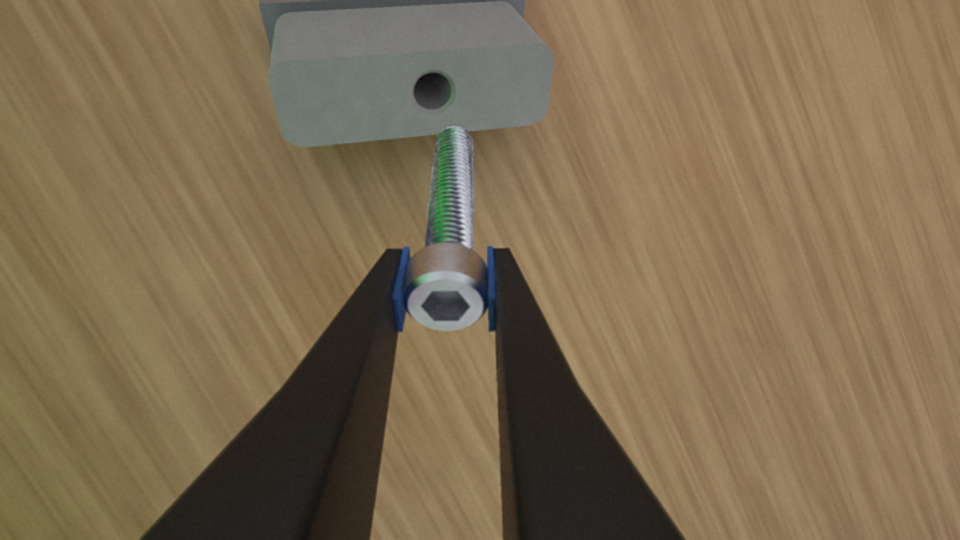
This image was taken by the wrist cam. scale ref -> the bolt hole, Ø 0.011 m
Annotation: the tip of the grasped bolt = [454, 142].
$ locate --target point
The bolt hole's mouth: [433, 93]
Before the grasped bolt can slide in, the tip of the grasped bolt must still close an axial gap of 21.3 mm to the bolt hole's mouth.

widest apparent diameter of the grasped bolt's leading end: 37 px
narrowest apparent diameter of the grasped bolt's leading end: 33 px
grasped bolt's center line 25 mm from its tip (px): [451, 197]
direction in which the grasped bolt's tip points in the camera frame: [0.00, -0.69, 0.72]
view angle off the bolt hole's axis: 26 deg
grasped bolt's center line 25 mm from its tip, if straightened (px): [476, 196]
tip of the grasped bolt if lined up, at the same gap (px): [447, 128]
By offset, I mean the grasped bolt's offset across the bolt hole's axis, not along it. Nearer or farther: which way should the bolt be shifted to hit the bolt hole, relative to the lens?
Nearer
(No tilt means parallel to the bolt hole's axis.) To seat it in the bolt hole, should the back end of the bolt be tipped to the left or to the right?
right
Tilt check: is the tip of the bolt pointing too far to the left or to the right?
right
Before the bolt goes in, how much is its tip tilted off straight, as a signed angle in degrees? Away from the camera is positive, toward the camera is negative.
+4°
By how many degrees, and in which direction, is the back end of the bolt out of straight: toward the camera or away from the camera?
4°, toward the camera
